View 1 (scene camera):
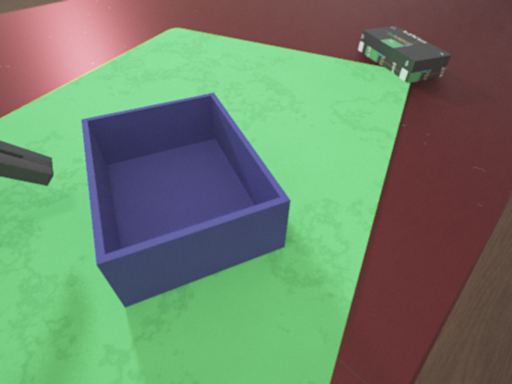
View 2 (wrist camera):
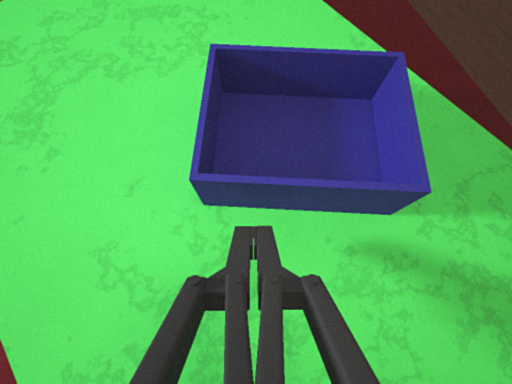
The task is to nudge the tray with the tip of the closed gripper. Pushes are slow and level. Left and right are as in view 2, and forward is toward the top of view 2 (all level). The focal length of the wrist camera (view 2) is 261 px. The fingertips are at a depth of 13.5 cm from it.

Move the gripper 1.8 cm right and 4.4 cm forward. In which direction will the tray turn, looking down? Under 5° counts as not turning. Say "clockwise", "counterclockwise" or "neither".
neither

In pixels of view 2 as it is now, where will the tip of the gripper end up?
(285, 157)

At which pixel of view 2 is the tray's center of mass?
(300, 135)

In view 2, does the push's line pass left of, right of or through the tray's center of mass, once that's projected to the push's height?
Through it
